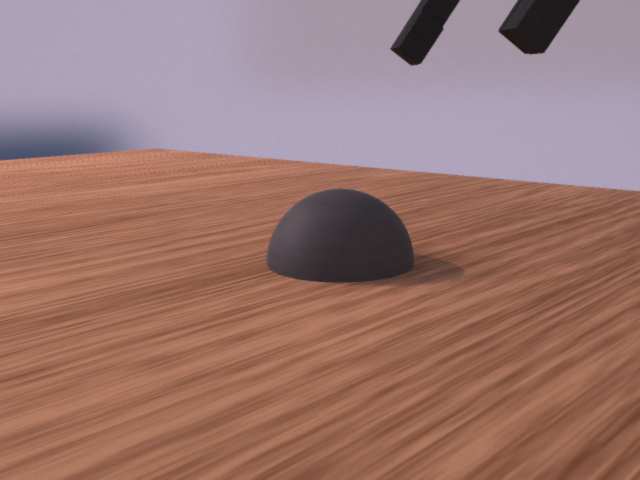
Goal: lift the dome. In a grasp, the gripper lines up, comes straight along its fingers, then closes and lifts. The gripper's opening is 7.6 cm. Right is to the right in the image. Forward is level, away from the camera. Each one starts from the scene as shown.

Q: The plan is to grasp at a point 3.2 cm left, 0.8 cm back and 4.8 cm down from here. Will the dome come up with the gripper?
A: No

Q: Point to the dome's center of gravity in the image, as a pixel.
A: (340, 235)

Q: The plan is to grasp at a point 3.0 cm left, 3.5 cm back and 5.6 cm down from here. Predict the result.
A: A finger hits the dome on the way in.
